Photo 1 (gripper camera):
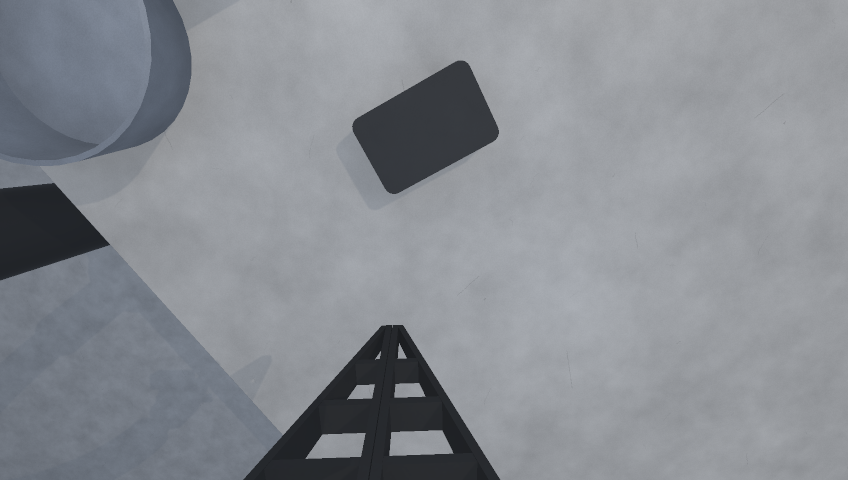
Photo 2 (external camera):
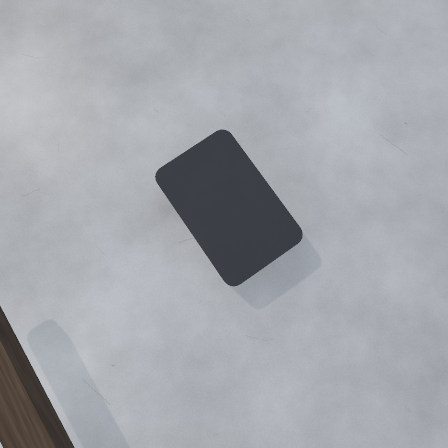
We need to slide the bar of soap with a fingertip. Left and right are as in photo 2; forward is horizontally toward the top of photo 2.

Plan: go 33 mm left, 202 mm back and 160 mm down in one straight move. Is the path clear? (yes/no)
no
